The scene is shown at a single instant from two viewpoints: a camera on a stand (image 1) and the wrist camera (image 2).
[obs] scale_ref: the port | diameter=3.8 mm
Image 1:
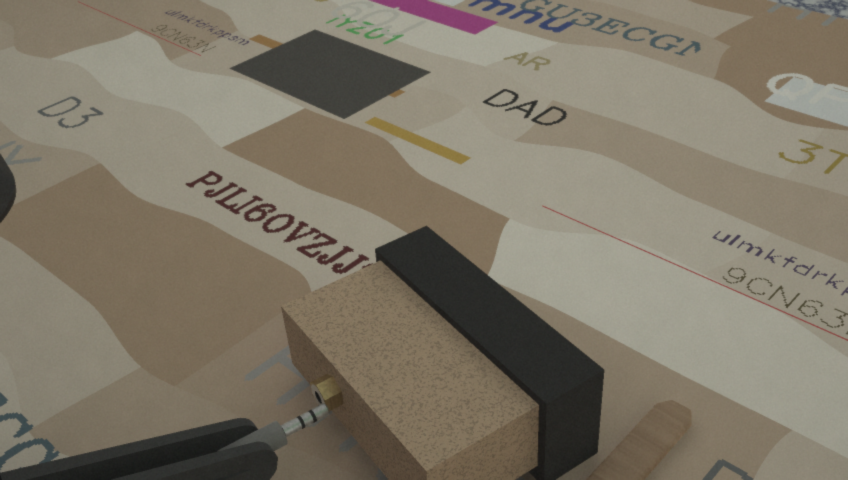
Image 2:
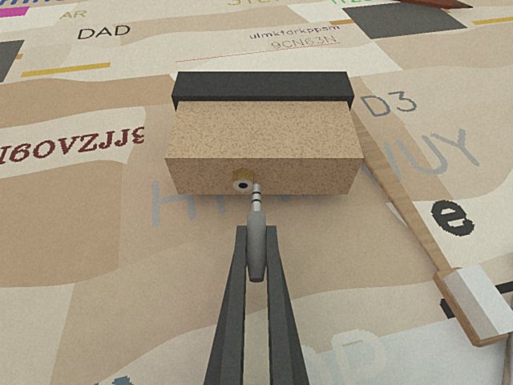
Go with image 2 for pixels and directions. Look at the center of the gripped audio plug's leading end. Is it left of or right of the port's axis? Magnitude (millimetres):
5 mm right
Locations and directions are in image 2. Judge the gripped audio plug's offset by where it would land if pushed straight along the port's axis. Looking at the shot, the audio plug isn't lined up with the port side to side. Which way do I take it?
Left
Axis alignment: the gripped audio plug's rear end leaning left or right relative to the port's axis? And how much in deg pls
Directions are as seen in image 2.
0°
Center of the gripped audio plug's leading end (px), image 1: (327,408)
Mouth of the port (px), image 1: (318,397)
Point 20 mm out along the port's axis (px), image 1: (252,431)
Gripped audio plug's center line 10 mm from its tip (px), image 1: (294,425)
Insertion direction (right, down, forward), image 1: [0.82, -0.37, 0.43]
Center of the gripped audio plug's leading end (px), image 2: (256,185)
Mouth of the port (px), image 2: (243,185)
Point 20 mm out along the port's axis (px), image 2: (241,230)
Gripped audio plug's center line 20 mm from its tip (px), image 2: (256,230)
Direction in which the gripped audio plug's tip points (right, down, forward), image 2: [0.00, -0.81, 0.59]
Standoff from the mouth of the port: 0 mm
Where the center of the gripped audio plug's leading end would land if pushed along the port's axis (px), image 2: (256,185)
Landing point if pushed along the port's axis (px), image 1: (327,408)
